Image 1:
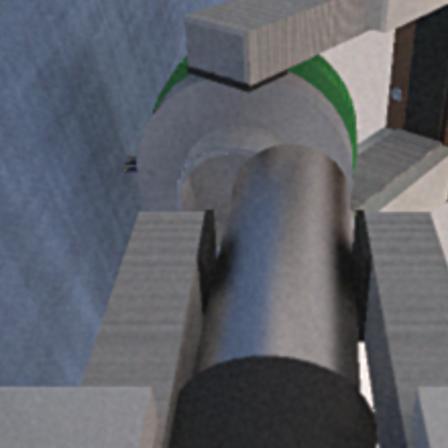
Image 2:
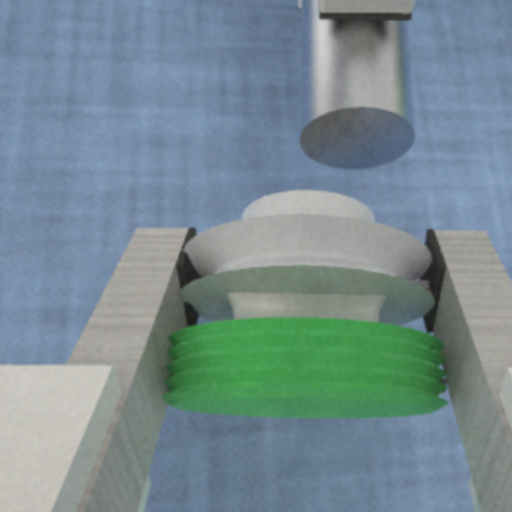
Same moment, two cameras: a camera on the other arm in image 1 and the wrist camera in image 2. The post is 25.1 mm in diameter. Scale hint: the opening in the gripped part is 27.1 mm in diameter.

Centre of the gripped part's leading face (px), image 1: [237, 204]
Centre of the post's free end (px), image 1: [291, 196]
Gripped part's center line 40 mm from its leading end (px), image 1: [256, 133]
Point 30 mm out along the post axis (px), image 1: [296, 134]
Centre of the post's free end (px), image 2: [356, 141]
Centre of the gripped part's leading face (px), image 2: [308, 220]
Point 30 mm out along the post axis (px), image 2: [360, 272]
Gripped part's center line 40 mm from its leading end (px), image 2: [304, 395]
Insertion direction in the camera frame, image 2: [0.00, -0.95, 0.31]
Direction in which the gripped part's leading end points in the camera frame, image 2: [0.02, -0.94, 0.34]
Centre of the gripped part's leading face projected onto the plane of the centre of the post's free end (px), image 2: [308, 170]
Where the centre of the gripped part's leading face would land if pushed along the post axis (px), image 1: [231, 235]
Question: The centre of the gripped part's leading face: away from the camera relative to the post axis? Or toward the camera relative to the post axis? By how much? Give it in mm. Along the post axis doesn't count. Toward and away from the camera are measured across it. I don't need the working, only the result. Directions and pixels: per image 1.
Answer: Away, 12 mm
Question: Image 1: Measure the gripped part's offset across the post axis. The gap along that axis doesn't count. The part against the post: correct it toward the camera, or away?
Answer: toward the camera
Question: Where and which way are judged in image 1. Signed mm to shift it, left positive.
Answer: -12 mm
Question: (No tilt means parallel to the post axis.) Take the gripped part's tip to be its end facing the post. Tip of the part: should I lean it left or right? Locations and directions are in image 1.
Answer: Right.
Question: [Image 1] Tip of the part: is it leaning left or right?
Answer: Left.
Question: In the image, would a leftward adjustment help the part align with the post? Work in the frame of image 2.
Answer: No
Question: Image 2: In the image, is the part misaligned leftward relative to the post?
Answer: Yes
